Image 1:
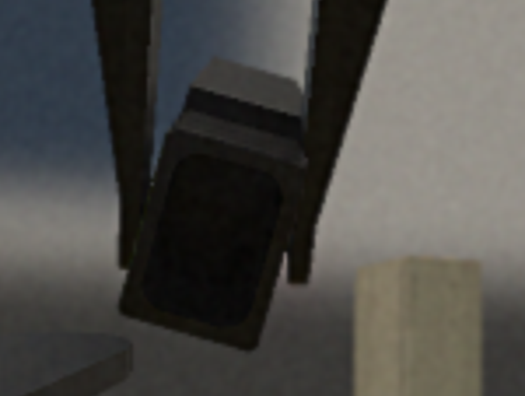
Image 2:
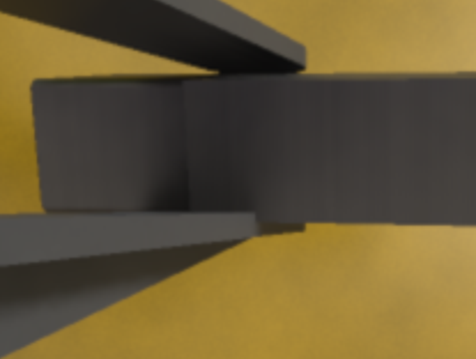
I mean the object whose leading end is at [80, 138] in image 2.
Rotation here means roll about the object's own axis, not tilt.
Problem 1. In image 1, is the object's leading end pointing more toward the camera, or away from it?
toward

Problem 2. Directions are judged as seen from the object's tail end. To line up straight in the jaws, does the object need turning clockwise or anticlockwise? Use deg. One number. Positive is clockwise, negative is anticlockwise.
+11
